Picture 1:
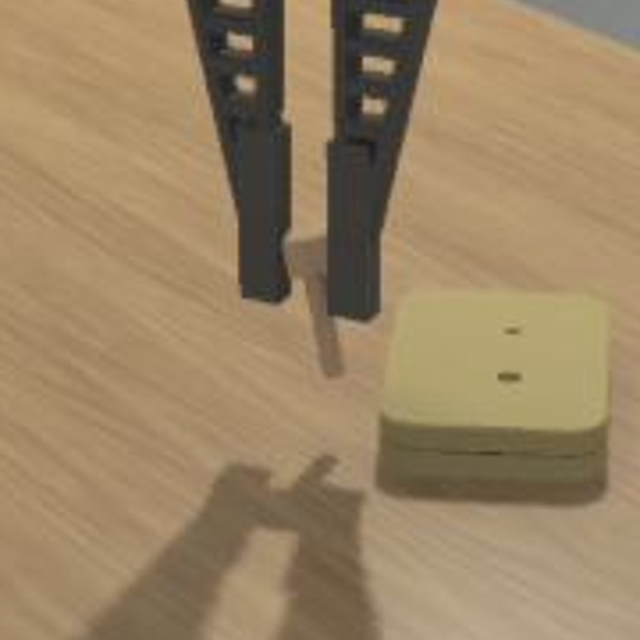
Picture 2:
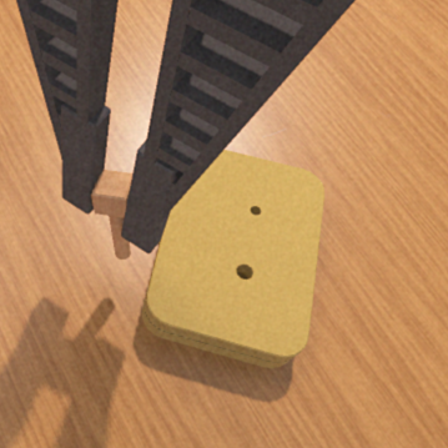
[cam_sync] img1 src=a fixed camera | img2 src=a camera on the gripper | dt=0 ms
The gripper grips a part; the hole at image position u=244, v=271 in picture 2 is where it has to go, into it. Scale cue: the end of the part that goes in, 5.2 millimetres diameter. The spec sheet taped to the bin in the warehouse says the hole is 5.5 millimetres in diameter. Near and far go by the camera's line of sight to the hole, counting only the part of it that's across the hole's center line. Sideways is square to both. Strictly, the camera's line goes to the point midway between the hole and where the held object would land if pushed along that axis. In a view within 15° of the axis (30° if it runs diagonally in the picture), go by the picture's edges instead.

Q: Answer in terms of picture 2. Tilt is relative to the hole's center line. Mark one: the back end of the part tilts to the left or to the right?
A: left

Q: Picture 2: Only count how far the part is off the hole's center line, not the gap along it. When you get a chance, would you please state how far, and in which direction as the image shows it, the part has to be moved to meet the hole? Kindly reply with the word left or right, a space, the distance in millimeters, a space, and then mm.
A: right 38.0 mm

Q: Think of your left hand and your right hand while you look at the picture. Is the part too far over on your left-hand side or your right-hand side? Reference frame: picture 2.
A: It's too far over on the left-hand side.

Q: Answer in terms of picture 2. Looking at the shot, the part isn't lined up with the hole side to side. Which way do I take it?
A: Right

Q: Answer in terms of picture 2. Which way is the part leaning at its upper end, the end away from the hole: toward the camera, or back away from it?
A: Back away from it

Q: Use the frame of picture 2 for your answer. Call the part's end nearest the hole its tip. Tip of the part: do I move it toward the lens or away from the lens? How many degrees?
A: Away from the lens, 2.8°
